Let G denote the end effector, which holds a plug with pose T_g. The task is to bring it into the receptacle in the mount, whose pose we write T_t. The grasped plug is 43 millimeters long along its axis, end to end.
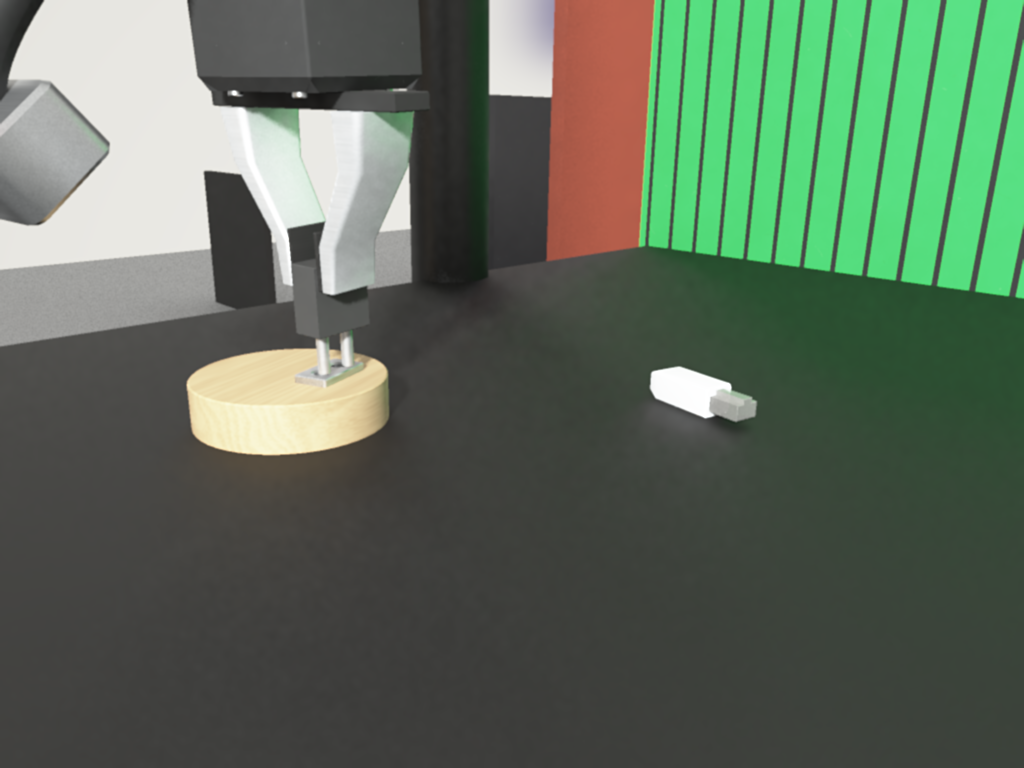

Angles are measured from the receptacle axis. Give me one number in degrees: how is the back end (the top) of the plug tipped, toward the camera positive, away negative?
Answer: +2.3°

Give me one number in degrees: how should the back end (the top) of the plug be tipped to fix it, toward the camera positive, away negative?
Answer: -2.3°

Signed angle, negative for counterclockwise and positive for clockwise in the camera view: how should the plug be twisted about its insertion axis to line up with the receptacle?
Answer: -14.0°

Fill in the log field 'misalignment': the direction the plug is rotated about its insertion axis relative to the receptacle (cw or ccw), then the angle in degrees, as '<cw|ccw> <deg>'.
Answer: cw 14.0

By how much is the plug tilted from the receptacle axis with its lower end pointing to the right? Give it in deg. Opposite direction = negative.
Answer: 1.3

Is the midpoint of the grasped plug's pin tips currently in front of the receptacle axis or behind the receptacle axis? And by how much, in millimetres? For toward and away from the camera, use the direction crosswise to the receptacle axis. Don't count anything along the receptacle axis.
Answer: in front, 5.8 mm

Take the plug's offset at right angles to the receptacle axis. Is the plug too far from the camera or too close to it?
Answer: Too close to the camera, by 5.8 mm.

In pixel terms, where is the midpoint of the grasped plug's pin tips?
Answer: x=336, y=368

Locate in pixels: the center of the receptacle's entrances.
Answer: x=329, y=368

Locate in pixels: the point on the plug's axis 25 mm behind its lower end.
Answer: x=332, y=306

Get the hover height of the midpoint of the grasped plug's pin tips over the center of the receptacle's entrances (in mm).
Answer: 1.6 mm

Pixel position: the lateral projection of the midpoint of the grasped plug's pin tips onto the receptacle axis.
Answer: x=329, y=364

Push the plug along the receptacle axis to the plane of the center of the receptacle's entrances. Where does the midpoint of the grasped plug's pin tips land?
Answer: x=336, y=372

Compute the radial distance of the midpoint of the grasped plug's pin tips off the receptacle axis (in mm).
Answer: 6.3 mm
